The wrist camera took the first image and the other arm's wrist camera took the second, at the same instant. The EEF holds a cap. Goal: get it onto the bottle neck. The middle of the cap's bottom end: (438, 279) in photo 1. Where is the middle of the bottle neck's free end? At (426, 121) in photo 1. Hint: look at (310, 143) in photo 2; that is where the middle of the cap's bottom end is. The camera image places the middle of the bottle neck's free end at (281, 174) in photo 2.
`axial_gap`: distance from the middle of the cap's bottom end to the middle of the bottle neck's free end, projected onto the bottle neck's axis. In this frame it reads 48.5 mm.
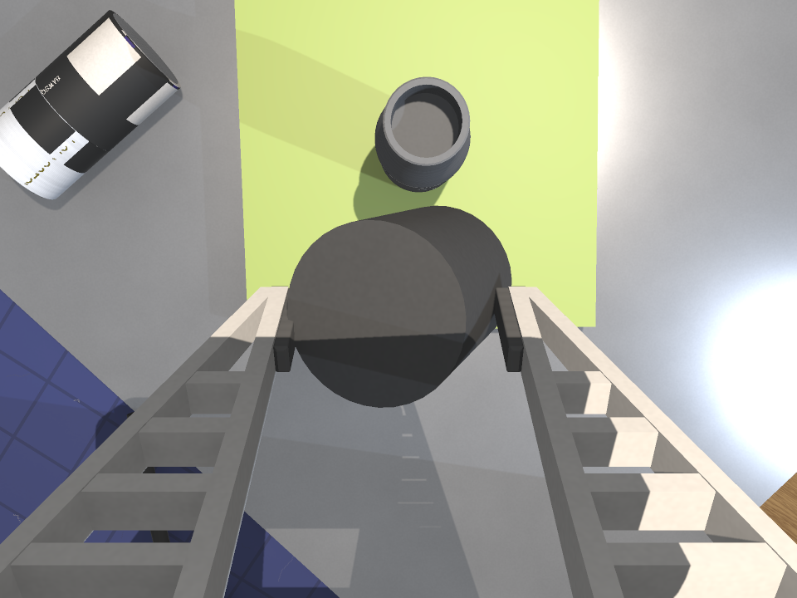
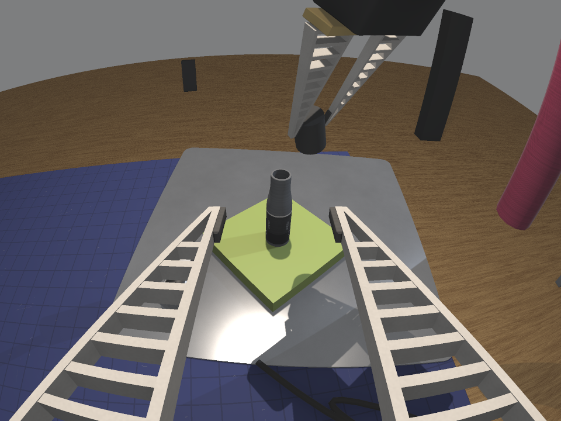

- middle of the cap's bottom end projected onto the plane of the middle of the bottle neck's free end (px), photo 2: (305, 190)
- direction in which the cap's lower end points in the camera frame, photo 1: [0.33, -0.18, 0.93]
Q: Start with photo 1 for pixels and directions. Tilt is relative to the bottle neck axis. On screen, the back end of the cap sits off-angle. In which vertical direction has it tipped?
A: Down
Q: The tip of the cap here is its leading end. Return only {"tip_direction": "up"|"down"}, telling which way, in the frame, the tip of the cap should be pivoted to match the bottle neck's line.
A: {"tip_direction": "down"}
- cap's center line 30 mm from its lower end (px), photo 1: (376, 314)
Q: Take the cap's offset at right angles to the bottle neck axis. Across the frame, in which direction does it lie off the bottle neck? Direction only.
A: right
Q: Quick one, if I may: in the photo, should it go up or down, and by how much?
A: Up, 33 mm
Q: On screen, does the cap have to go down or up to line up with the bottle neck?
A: Up
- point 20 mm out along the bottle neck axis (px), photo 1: (429, 109)
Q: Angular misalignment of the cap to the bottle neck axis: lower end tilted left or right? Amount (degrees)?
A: right, 19°
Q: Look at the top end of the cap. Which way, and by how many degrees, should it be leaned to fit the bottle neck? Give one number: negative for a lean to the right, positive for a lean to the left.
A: -19°
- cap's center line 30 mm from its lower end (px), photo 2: (307, 116)
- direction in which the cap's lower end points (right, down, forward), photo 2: [0.16, 0.54, 0.83]
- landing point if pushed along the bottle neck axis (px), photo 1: (429, 262)
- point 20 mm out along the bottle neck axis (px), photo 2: (282, 156)
